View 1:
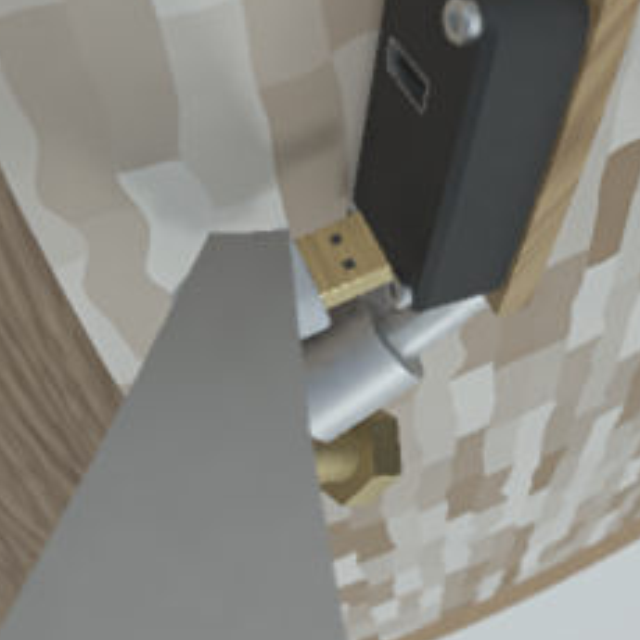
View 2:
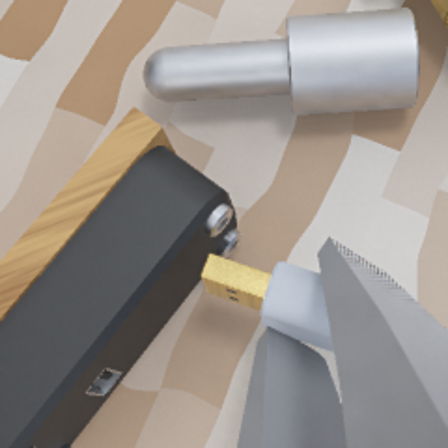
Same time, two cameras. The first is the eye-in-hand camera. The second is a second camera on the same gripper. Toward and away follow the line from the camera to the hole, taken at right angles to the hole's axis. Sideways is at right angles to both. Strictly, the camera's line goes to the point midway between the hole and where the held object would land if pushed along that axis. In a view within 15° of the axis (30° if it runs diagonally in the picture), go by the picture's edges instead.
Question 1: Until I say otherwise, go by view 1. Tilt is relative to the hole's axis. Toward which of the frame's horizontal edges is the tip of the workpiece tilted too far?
Toward the top edge
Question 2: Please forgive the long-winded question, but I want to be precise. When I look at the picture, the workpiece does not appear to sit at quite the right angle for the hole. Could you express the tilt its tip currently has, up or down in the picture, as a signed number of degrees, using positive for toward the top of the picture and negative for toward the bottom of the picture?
+13°
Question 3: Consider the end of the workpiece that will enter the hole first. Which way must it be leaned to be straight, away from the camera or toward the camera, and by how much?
Away from the camera, 13°
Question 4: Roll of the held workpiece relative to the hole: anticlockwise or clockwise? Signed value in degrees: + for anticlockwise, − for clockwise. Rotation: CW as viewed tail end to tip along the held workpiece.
-5
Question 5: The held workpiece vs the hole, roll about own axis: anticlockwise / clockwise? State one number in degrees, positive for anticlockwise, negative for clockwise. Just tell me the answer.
-5
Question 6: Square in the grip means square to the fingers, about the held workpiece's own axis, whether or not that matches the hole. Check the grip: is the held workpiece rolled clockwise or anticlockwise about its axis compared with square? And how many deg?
clockwise, 27°
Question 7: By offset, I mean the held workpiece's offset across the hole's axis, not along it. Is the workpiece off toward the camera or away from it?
away
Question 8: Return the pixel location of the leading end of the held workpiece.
(376, 244)
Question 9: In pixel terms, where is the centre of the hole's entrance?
(406, 74)
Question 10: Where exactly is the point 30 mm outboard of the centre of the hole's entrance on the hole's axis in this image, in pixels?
(211, 101)
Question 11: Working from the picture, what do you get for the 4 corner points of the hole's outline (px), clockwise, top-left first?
(391, 38), (427, 84), (422, 111), (387, 65)
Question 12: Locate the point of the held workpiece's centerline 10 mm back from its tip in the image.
(320, 269)
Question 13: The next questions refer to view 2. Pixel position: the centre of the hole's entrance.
(104, 382)
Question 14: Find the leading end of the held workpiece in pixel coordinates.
(207, 273)
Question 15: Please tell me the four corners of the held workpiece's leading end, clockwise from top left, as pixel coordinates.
(208, 252), (215, 271), (206, 293), (199, 276)
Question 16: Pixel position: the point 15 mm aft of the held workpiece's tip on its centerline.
(285, 300)
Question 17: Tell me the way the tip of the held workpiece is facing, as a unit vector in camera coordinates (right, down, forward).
[-0.94, -0.29, 0.19]
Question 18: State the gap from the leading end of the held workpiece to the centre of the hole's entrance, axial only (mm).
5 mm
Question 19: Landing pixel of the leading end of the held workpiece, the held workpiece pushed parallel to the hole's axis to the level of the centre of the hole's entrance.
(188, 258)
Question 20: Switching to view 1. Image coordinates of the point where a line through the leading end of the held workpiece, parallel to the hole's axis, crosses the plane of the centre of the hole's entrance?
(402, 238)
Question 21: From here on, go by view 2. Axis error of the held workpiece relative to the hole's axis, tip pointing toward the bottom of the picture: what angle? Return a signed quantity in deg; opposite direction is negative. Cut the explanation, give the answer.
+18
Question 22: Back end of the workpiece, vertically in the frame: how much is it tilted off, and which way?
18°, up
